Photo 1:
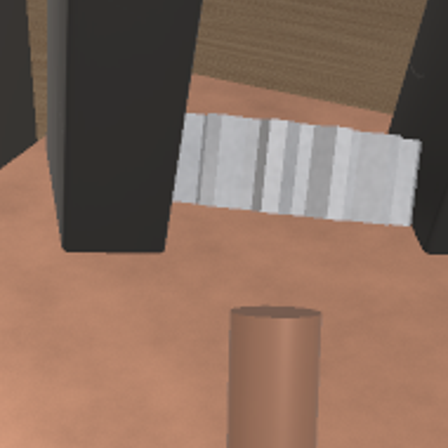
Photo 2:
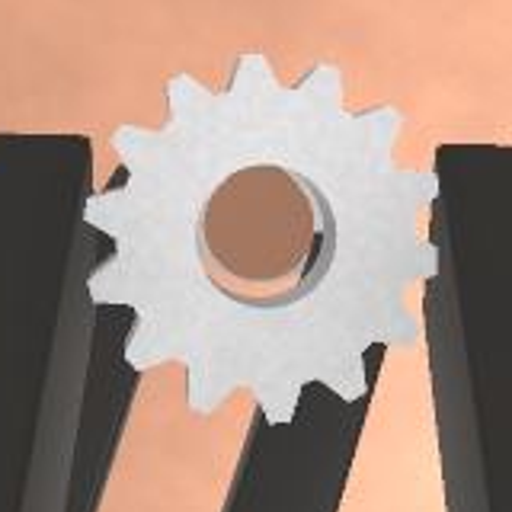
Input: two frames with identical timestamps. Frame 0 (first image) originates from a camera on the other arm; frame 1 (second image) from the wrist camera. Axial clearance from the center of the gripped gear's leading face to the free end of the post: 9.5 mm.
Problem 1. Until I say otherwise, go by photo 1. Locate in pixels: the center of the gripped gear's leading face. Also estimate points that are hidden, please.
[277, 211]
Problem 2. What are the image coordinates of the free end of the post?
[275, 311]
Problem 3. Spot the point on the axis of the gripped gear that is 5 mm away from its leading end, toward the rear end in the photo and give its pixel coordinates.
[283, 156]
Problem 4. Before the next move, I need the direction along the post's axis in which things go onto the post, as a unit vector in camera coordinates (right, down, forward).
[-0.03, 0.98, 0.21]
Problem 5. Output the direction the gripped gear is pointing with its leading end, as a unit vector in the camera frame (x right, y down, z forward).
[-0.11, 0.98, 0.19]
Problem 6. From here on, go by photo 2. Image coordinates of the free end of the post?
[259, 224]
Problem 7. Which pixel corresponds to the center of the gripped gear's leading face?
[257, 229]
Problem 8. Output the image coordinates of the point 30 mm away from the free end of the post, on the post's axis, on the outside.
[257, 250]
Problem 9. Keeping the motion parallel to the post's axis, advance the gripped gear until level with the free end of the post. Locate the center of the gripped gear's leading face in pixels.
[257, 223]
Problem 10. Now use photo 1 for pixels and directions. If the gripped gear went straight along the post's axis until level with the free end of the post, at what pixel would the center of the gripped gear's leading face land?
[274, 311]
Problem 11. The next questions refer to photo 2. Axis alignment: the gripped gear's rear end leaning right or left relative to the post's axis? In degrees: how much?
Right, 5°
